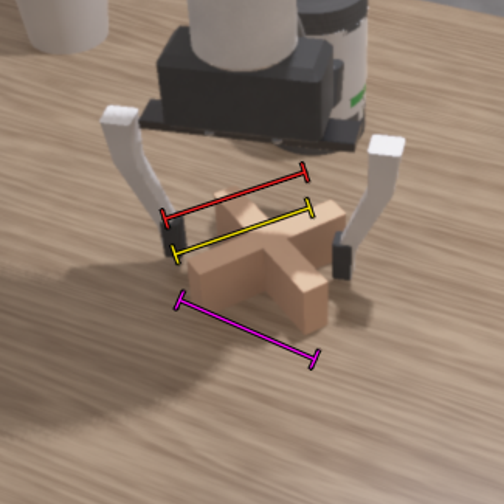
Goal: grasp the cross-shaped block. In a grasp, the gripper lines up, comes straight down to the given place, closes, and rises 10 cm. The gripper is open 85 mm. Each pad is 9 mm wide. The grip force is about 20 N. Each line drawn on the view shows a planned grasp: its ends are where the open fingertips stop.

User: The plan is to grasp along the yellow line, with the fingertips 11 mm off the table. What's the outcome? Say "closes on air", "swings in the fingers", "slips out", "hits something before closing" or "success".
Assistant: success
